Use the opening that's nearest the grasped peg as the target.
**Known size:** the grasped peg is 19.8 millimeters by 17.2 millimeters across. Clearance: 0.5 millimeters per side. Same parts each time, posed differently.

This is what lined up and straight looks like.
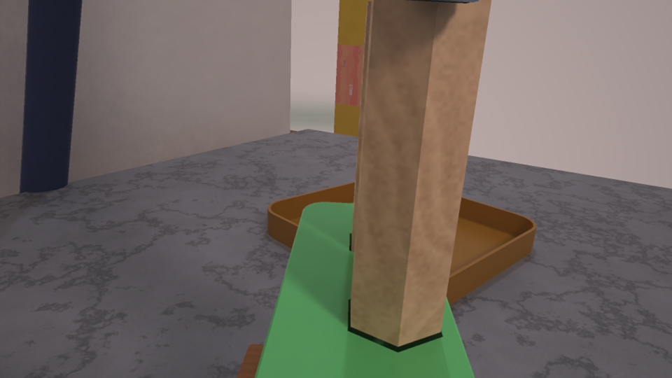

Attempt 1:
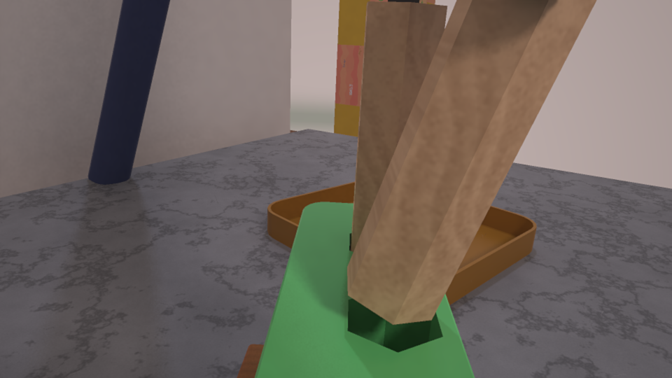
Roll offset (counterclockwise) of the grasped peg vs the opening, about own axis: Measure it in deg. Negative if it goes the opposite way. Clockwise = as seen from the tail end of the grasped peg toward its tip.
1.9
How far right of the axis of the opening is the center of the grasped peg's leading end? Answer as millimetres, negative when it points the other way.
-2
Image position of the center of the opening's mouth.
[393, 317]
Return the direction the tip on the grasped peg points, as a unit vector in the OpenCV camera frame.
[-0.33, 0.88, 0.35]

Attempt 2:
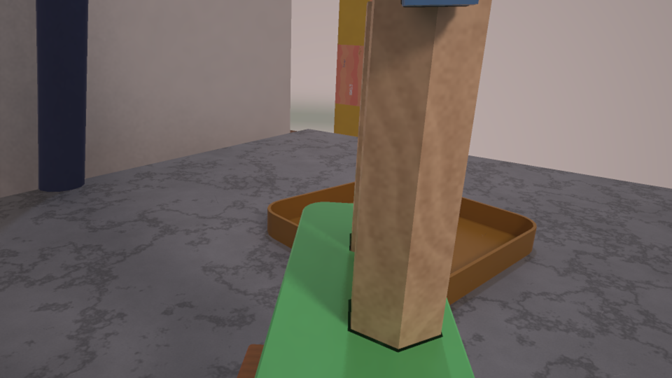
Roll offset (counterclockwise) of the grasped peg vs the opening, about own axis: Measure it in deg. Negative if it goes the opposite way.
0.0
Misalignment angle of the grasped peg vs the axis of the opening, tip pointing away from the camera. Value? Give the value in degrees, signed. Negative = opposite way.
-0.2
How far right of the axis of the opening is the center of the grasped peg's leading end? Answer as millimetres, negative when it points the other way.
0
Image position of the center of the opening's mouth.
[393, 317]
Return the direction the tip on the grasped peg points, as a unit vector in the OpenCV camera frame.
[-0.05, 0.94, 0.33]
